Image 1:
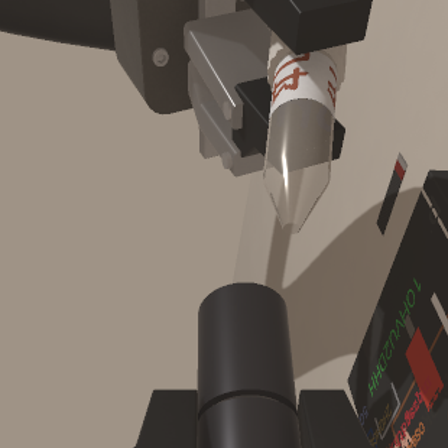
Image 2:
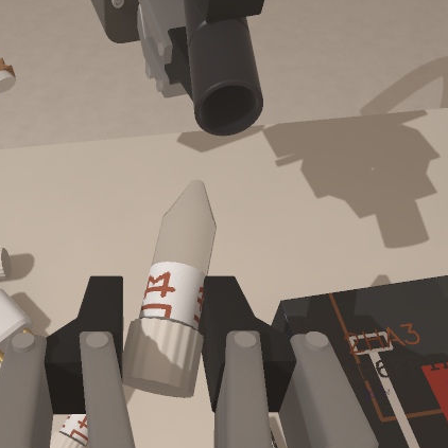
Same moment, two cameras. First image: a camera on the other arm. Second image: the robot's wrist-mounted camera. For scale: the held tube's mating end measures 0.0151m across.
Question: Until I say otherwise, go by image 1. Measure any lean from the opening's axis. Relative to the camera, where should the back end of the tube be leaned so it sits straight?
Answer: Away from the camera

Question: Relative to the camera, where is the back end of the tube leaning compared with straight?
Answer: Toward the camera

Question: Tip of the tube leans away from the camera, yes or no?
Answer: Yes

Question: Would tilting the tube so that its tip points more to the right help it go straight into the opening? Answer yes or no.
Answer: yes

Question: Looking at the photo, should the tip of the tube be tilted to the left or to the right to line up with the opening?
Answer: To the right.

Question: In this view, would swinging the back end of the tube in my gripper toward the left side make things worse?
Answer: No

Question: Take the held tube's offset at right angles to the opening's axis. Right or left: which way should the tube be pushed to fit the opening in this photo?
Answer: It should be pushed to the left.

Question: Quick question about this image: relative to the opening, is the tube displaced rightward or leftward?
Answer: It's displaced rightward.

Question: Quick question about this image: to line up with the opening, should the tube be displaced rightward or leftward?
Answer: It should be displaced leftward.

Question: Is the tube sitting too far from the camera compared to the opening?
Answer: No
